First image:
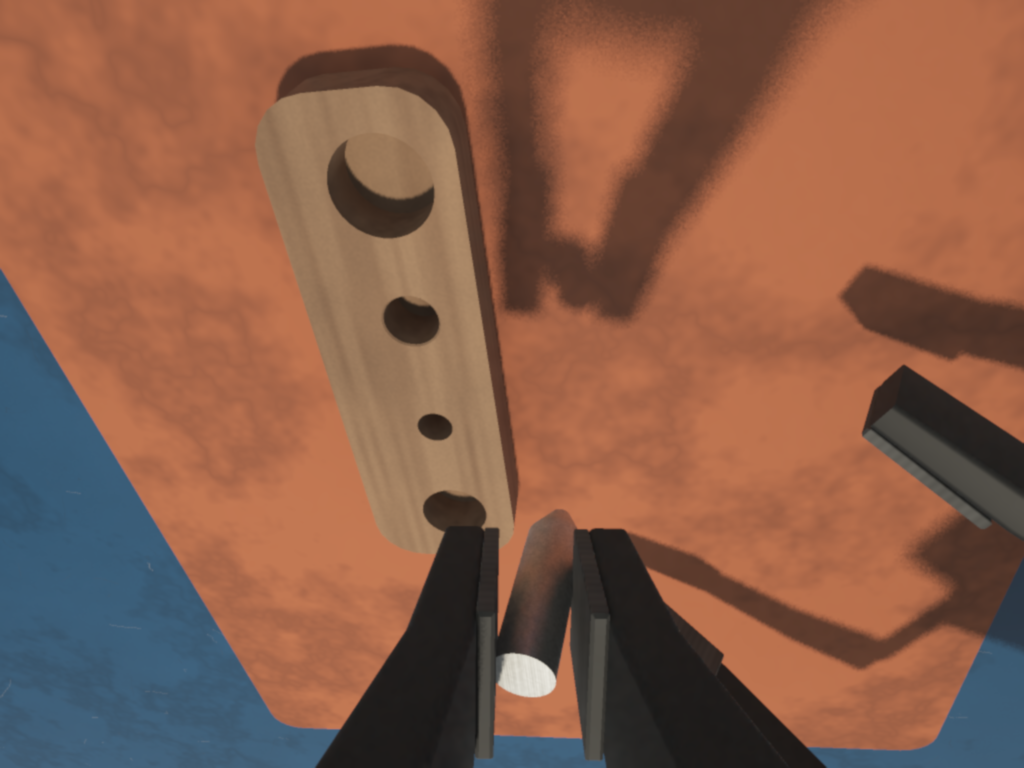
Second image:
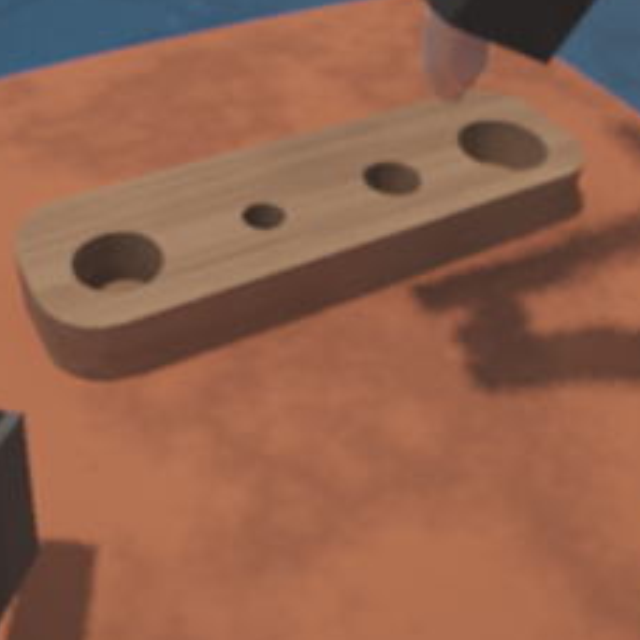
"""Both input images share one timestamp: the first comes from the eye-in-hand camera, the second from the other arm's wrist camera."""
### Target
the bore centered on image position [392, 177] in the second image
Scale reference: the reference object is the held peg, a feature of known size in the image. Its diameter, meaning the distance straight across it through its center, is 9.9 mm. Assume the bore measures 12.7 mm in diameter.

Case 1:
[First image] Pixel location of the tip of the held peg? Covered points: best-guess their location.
(560, 516)
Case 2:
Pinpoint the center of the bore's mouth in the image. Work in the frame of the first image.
(411, 321)
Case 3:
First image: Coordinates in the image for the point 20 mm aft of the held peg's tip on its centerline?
(540, 601)
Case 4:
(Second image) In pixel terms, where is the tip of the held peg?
(449, 98)
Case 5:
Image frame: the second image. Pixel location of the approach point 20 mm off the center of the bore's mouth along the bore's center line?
(403, 95)
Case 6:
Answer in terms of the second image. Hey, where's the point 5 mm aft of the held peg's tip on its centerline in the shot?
(453, 68)
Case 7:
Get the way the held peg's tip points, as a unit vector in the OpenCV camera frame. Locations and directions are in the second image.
[-0.07, 0.86, 0.50]
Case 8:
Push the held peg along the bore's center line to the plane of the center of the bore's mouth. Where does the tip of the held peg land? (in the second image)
(416, 299)
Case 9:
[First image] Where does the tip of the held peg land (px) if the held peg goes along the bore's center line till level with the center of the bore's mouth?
(568, 380)
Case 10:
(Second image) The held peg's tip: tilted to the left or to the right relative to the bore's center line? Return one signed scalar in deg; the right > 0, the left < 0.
1
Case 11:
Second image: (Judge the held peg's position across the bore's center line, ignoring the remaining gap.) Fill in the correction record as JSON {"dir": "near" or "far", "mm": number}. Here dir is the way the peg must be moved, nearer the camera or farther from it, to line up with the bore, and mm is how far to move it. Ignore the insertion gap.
{"dir": "far", "mm": 37.4}
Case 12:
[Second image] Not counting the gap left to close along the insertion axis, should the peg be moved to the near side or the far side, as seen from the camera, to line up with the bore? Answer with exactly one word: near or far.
far
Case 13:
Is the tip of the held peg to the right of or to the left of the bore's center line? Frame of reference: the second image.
right
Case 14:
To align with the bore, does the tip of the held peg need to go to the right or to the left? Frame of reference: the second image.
left
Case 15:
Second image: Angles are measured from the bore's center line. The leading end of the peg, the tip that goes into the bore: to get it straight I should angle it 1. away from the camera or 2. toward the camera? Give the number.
1
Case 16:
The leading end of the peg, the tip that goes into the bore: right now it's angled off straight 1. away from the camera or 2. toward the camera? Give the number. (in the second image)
2
